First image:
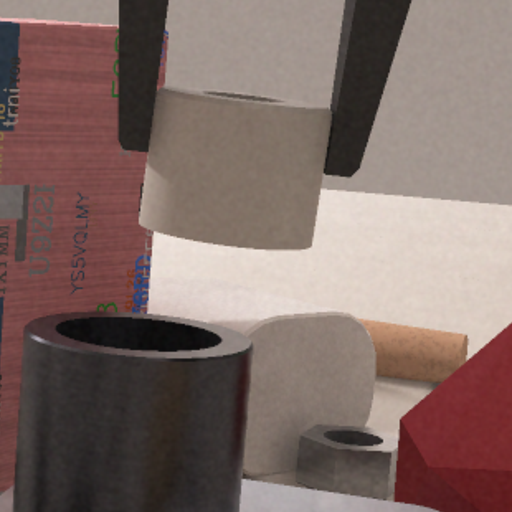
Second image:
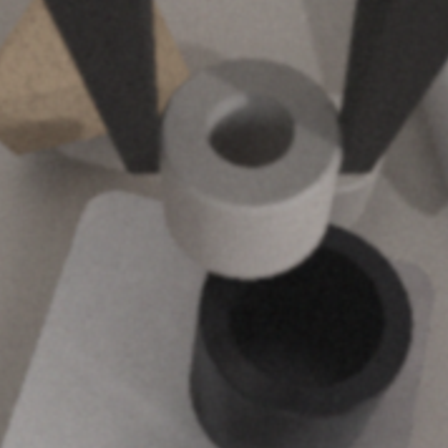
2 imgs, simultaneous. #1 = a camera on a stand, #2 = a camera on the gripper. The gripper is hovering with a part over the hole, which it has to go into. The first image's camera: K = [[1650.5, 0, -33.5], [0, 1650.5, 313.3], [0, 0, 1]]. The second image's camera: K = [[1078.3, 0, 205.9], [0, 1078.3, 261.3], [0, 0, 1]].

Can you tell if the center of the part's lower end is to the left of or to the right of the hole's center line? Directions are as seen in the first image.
Right
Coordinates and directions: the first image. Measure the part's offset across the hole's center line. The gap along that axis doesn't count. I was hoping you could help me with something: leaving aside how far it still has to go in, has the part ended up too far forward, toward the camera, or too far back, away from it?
forward
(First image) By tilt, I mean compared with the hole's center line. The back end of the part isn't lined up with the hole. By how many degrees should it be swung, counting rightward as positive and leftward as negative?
-3°
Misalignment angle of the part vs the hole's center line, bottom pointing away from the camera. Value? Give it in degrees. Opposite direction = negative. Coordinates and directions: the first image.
0
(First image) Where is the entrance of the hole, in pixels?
[138, 333]
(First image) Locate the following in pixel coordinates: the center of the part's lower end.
[224, 233]
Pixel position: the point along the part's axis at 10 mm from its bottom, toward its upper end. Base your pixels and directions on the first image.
[235, 161]
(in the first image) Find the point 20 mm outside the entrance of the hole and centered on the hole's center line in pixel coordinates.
[148, 197]
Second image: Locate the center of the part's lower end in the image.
[245, 203]
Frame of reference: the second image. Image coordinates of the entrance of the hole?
[306, 313]
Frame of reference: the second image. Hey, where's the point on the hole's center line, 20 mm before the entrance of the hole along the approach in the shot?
[327, 255]
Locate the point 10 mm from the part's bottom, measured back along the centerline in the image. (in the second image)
[248, 166]
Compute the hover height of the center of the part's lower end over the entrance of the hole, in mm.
17 mm
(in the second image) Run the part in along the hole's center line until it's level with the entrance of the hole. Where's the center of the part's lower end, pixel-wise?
[236, 255]
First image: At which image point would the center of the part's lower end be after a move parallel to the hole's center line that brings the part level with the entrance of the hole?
[214, 352]
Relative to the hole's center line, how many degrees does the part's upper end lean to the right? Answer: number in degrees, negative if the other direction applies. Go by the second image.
-3
